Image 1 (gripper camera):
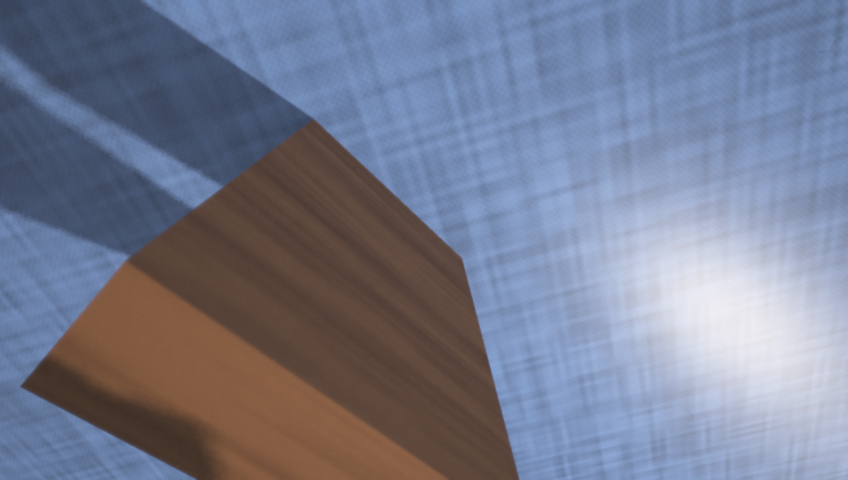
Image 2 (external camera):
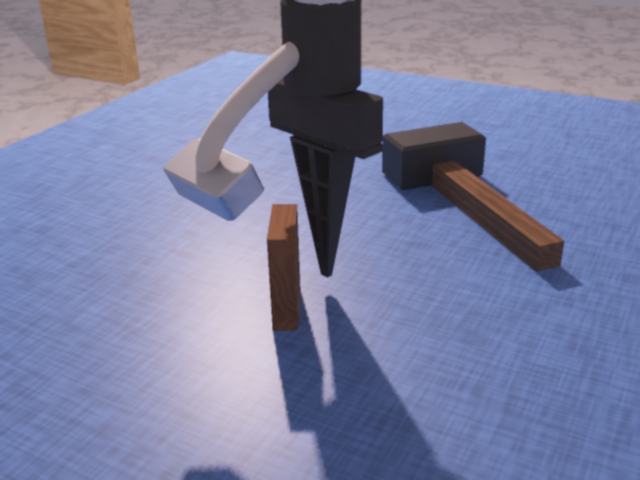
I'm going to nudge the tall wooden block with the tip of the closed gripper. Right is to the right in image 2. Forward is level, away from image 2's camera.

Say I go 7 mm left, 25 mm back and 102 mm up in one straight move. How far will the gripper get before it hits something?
All the way
